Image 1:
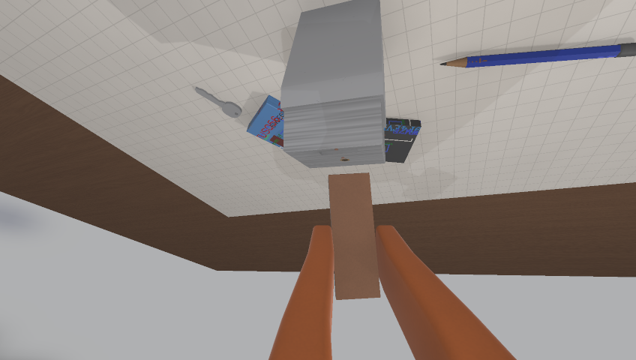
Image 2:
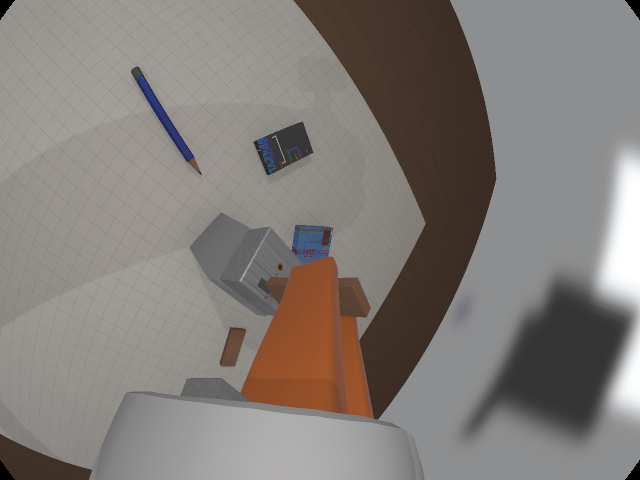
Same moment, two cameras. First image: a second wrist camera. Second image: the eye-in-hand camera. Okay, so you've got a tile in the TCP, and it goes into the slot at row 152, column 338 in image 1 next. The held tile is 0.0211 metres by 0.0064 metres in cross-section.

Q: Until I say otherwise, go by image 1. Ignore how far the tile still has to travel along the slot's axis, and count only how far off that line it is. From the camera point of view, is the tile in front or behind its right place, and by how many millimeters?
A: In front, 5.6 mm
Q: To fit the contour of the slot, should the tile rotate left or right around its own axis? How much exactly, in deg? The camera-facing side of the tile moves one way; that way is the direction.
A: 16.2 degrees left
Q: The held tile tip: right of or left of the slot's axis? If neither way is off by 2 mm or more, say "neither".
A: right
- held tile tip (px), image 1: (348, 174)
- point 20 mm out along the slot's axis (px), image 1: (339, 187)
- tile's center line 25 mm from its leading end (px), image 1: (351, 222)
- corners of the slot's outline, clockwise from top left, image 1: (318, 152), (357, 148), (358, 152), (321, 155)
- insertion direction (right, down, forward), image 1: [0.00, -0.99, 0.17]
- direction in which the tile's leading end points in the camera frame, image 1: [-0.05, -0.98, 0.18]
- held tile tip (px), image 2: (275, 293)
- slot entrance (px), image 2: (269, 289)
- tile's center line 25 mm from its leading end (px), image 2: (305, 295)
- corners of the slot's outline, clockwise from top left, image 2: (261, 276), (280, 293), (276, 301), (257, 285)
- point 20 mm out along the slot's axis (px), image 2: (290, 292)
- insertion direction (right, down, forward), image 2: [-0.82, 0.06, 0.57]
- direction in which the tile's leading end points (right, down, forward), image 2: [-0.79, 0.09, 0.60]
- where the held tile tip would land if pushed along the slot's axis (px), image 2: (261, 291)
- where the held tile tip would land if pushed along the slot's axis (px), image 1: (347, 149)
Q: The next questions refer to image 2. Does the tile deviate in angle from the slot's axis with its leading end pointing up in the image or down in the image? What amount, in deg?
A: 1.3 degrees down
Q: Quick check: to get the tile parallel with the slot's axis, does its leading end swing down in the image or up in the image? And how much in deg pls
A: 1.3 degrees up
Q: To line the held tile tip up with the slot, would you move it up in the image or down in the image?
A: up
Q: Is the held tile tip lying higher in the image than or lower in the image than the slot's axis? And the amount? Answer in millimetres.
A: 1.7 mm lower
